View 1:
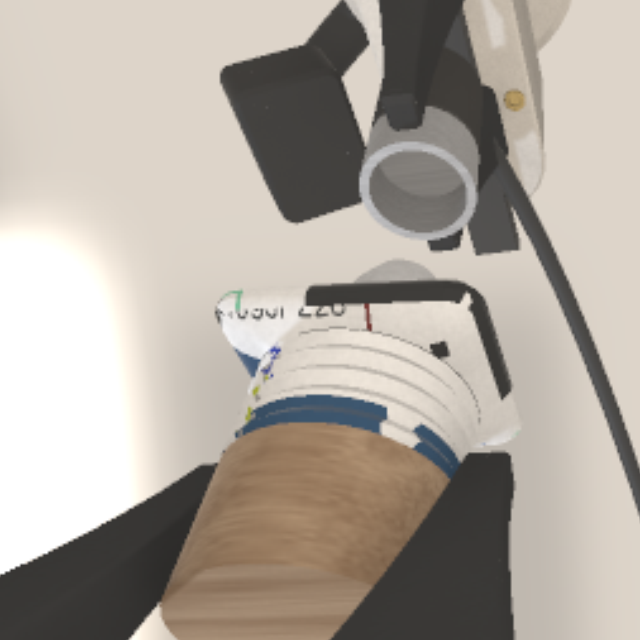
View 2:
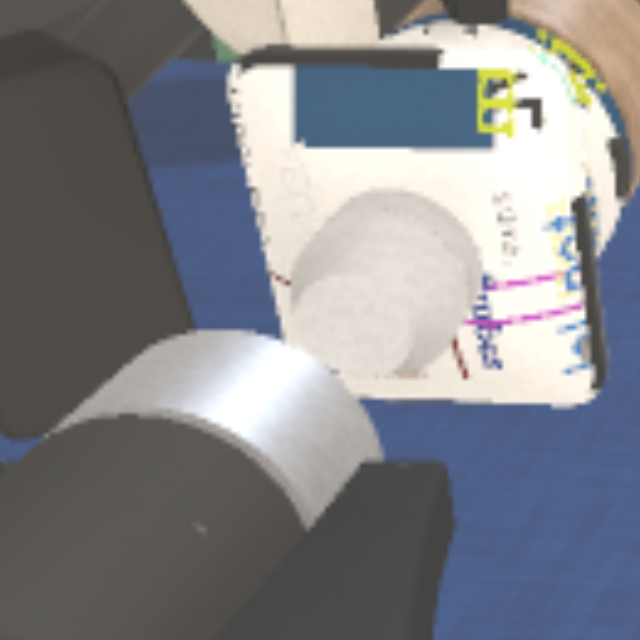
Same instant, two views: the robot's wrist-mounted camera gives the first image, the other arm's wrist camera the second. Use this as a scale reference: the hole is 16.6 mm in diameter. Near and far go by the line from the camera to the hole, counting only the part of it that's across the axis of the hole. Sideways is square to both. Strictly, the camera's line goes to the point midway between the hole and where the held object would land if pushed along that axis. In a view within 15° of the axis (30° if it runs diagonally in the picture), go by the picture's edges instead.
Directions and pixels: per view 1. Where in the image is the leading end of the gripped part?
[406, 284]
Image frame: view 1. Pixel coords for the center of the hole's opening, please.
[418, 192]
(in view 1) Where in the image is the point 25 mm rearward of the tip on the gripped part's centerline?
[369, 406]
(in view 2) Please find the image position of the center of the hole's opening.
[242, 462]
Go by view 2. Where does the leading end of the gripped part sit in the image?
[353, 327]
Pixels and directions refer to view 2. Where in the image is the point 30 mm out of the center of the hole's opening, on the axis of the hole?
[372, 314]
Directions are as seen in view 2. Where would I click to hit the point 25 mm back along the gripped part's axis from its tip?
[447, 204]
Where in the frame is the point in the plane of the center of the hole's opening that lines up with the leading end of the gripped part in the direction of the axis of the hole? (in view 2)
[226, 471]
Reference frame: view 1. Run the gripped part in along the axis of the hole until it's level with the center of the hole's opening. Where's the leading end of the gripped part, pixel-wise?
[420, 186]
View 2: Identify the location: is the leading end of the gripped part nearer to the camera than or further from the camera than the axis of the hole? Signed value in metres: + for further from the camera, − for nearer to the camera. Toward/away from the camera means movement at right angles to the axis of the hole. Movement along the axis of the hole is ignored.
0.0013
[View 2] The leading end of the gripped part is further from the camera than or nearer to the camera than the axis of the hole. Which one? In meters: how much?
0.0013 m further
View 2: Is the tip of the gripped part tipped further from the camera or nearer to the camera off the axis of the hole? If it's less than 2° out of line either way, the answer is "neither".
Further
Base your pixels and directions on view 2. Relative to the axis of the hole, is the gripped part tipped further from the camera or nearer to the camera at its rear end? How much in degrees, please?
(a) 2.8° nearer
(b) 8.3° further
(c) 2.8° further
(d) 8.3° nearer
d
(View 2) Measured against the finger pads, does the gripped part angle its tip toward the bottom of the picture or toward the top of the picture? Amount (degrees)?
0.0°
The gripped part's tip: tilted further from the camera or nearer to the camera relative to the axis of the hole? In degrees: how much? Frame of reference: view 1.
6.6° nearer
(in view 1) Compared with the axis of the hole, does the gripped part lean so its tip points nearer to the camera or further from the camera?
Nearer
